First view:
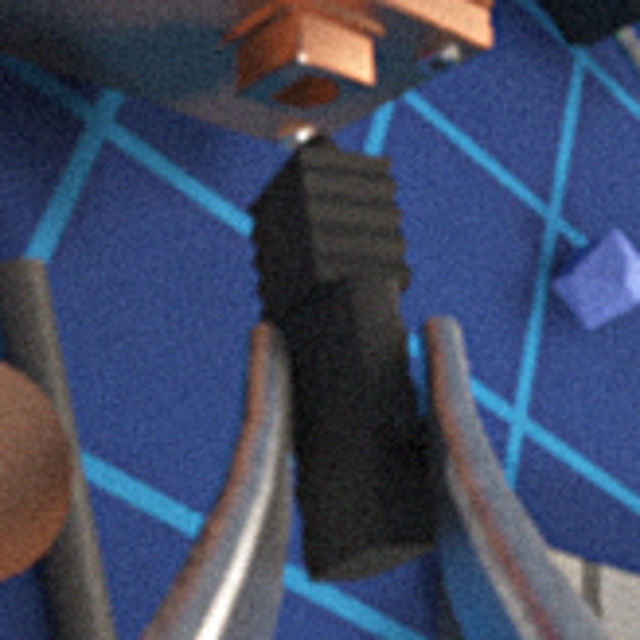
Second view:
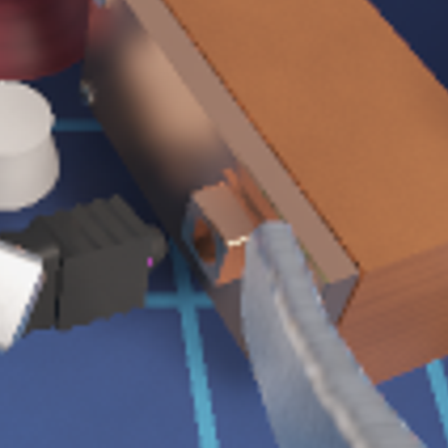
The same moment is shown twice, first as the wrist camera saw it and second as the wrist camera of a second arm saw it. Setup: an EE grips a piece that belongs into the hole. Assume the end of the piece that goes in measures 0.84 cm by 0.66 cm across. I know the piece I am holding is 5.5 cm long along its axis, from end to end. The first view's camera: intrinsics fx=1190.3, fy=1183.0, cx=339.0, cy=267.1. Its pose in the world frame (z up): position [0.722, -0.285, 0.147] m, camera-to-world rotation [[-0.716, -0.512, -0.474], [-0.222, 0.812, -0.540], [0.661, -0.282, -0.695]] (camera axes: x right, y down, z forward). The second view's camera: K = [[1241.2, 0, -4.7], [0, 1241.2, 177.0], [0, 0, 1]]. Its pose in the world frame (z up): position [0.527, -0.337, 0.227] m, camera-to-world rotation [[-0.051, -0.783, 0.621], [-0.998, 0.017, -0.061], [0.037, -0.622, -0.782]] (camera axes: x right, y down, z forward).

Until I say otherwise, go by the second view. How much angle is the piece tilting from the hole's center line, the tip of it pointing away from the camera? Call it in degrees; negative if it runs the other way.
6
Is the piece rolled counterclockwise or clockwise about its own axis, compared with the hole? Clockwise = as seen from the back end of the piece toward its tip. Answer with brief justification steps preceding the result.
Across its tip, its midline runs from (156,255) to (159,230)
Matched to the hole, that would run from (154,252) to (161,233)
So it's rolled about 15° counterclockwise
=> counterclockwise
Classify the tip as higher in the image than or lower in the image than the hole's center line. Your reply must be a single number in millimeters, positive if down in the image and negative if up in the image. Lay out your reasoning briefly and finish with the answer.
Tip at (158,242), hole at (202,240)
Gap along the axis ≈ 9.2 mm
Pushed straight in, it lands at (201,227)
Its miss has a component of 12.0 px up in the image
Scale that way ≈ 5.36 px/mm
Offset = 12.0 / 5.36 = 2.2 mm
=> -2.2
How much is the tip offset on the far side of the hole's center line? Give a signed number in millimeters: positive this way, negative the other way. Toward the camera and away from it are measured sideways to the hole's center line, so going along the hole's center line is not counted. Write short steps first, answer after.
The second view: tip at (158,242), hole at (202,240)
The first view: tip at (311,144), hole at (304,91)
Let g be the gap along the axis, d the offset away from the second view's camera, and s the offset downward in the second view
s ≈ -2.2 mm
In the second view it looks 7.8 mm out along the axis: 0.91 g + 0.41 d = 7.8
In the first view it looks 0.6 mm across the axis (right is positive): -0.94 d + 0.33 s = 0.6
Solving: g = 9.2 mm, d = -1.4 mm
=> -1.4
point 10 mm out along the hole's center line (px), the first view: (307,158)
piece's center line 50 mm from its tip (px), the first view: (365,520)
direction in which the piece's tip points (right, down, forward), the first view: [-0.13, -0.90, 0.41]
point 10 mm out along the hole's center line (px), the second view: (155,256)
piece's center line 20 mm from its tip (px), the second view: (63,270)
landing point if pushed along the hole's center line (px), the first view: (309,82)
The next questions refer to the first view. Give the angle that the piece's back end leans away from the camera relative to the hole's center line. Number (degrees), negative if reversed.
-4
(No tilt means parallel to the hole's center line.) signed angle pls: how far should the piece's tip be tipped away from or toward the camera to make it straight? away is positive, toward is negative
-4°
